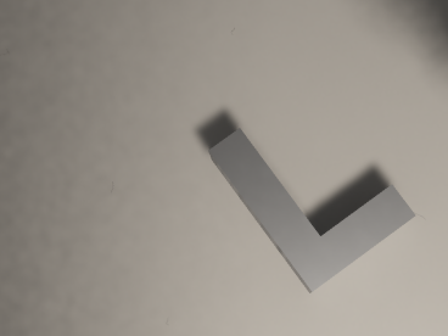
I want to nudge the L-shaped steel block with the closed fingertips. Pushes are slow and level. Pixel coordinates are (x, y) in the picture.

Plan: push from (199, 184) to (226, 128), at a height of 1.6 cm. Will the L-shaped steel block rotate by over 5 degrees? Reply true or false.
true
